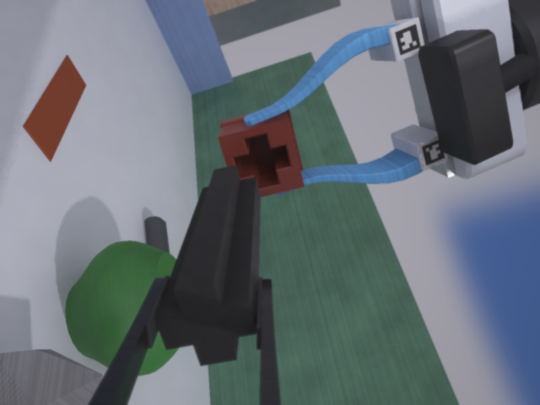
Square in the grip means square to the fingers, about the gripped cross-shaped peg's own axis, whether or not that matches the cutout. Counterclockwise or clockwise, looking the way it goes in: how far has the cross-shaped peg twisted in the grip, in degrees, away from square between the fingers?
counterclockwise, 13 degrees

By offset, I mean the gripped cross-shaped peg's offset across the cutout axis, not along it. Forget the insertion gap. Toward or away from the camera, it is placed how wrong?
Too far away from the camera

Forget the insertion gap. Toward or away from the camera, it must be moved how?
Toward the camera

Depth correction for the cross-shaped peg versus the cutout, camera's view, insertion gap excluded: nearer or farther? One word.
nearer

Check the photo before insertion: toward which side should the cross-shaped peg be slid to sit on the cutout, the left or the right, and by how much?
The right, 13.7 mm

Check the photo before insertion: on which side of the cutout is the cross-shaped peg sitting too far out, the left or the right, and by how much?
The left, 13.7 mm

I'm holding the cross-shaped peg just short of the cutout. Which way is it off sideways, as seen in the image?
Left.

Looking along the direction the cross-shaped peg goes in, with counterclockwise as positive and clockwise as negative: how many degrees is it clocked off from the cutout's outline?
-2°

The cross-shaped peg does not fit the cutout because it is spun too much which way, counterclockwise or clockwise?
clockwise
